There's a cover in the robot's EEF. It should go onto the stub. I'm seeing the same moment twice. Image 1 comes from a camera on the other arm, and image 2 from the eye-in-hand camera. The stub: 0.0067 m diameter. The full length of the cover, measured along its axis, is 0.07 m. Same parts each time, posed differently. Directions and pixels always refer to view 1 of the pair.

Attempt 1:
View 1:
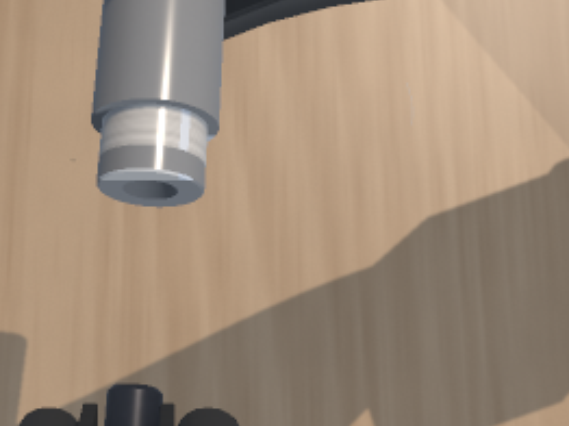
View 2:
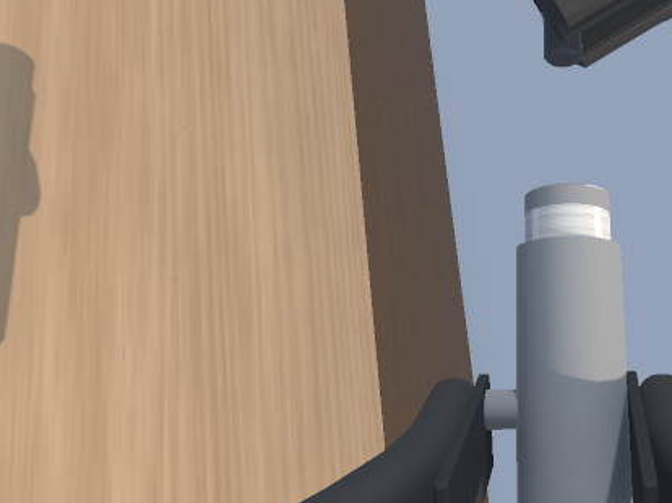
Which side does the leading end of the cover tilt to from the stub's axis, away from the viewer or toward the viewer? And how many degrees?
0 degrees
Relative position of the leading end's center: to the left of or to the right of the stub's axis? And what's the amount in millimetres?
0.0 mm
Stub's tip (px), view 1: (135, 387)

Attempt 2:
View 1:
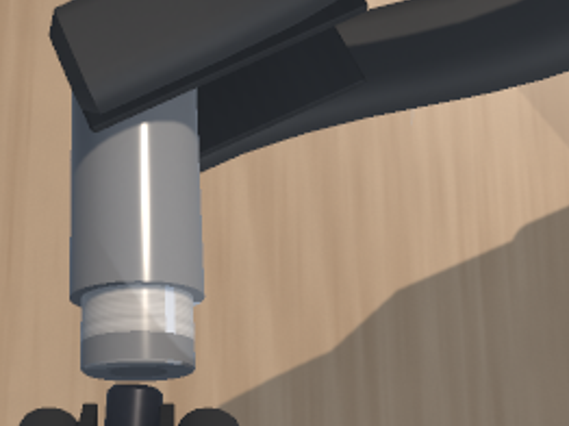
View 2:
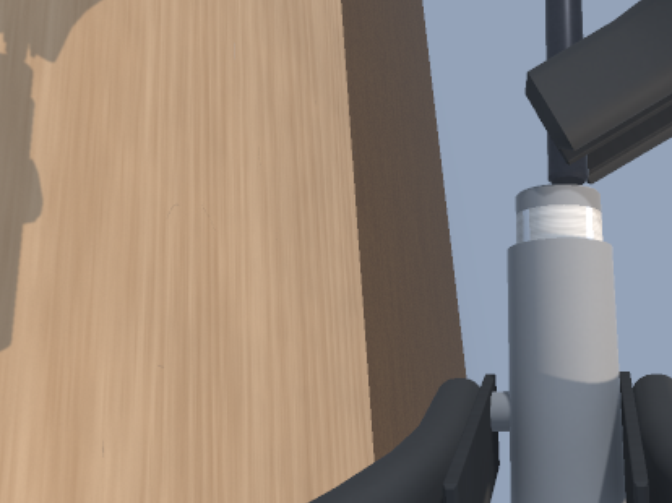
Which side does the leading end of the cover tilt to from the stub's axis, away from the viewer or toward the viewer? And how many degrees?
0 degrees
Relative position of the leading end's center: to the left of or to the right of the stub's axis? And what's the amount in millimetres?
0.1 mm right
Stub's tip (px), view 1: (135, 387)

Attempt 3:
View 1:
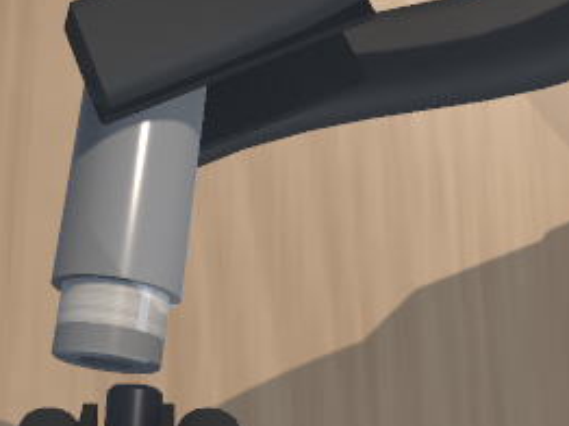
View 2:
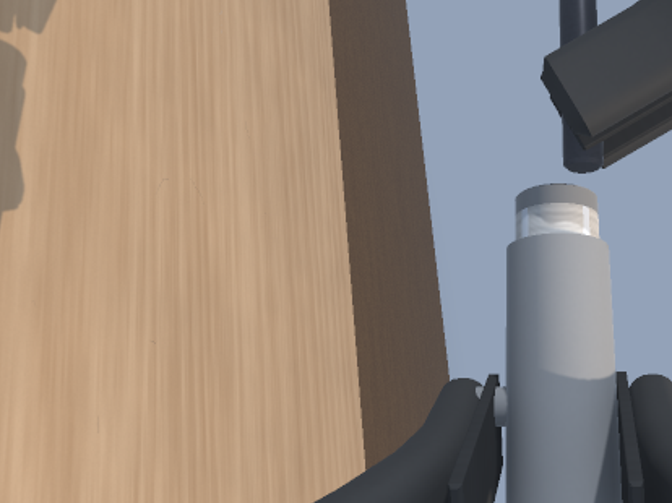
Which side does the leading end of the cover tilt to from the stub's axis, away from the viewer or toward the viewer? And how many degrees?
1 degree away
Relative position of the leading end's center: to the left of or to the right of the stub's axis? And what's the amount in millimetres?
3.9 mm left
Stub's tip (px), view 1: (135, 387)
